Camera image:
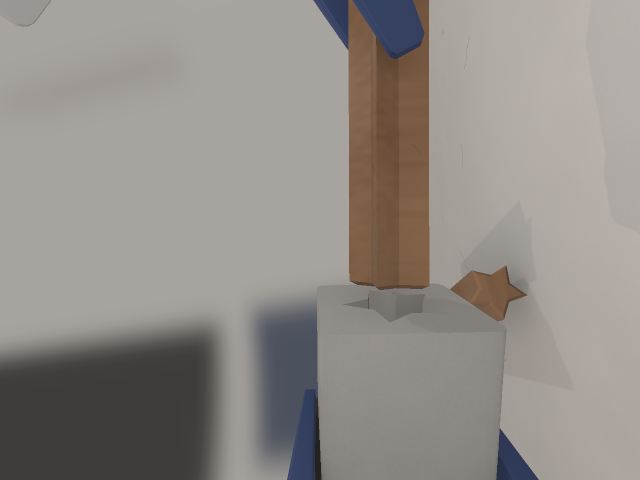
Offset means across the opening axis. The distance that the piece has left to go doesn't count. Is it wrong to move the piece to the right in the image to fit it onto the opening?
No

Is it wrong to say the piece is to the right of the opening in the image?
Yes

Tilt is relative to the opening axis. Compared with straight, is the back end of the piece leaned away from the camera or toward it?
Away from the camera

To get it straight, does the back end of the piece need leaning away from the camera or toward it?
Toward the camera

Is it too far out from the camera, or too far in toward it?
Too far out from the camera, 4.8 mm.

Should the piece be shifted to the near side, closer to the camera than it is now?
Yes

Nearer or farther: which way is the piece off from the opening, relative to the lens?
Farther
